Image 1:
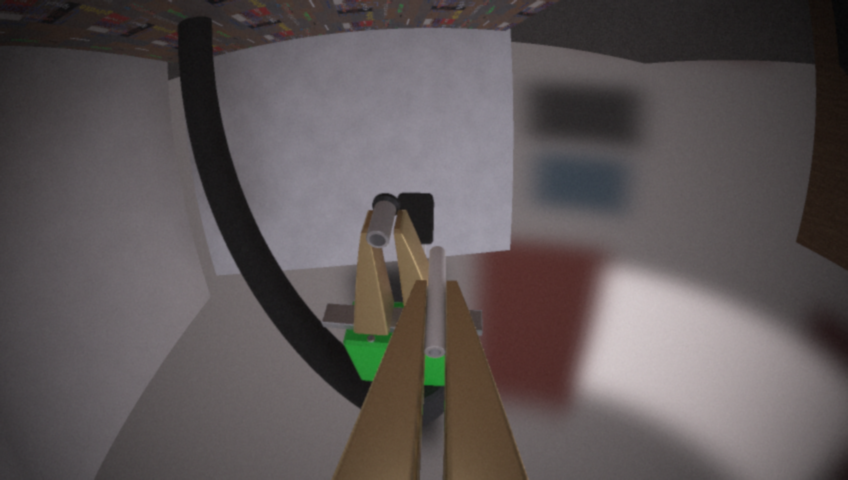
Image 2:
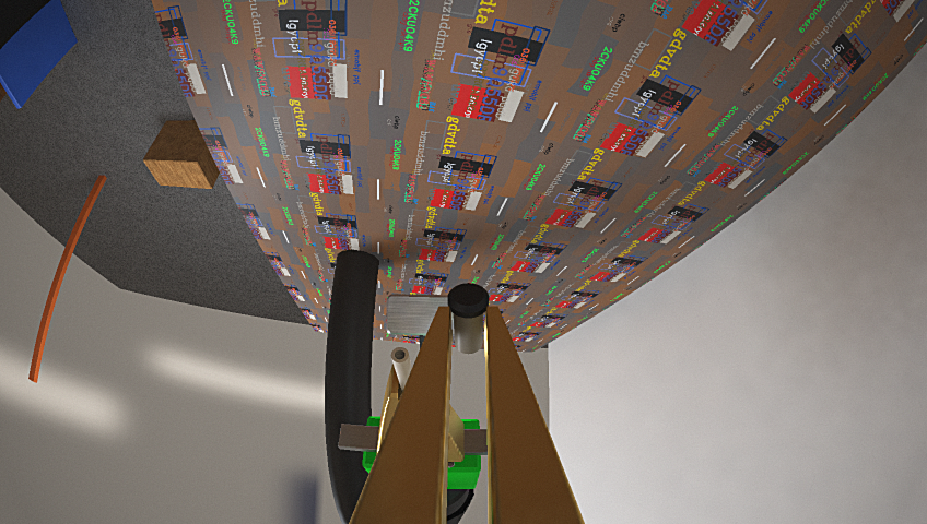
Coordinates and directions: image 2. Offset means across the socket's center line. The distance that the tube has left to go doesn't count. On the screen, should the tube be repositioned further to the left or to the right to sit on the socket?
It should be repositioned further to the right.

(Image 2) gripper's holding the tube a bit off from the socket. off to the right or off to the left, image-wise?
to the left

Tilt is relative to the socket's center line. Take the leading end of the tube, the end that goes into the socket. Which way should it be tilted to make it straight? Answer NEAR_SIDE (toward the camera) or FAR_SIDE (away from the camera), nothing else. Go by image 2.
FAR_SIDE

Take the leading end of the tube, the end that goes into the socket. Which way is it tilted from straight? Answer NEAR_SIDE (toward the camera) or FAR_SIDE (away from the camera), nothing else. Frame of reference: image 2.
NEAR_SIDE
